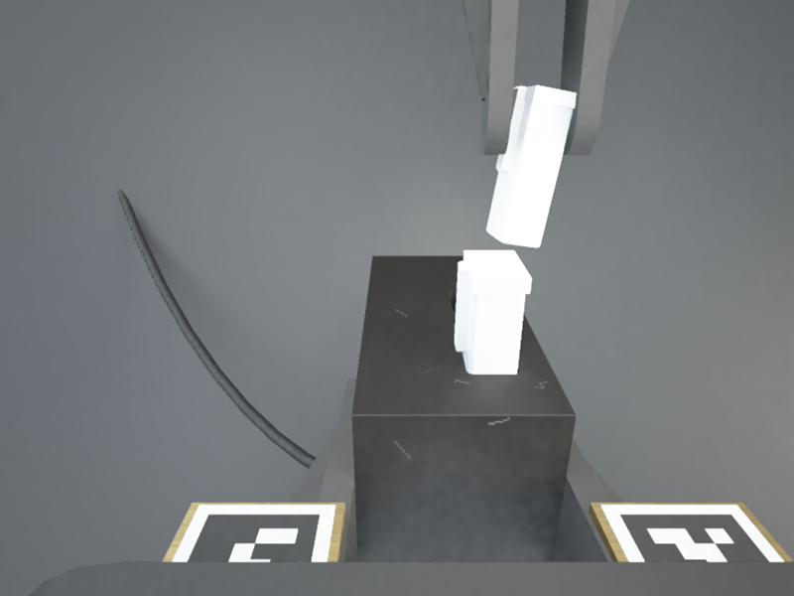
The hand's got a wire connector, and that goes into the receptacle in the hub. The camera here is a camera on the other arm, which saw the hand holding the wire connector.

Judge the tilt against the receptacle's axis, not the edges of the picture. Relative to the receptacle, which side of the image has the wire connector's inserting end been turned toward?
Left
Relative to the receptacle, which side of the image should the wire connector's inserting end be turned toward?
Right
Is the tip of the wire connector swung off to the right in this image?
No.
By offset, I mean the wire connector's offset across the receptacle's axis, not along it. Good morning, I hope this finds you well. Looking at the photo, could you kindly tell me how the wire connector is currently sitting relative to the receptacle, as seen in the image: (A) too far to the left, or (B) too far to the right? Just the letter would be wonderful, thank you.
B
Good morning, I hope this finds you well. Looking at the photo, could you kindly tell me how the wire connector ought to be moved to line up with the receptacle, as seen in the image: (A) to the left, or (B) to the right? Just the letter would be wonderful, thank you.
A
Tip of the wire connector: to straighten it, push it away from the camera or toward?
Away
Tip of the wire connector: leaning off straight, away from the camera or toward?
Toward
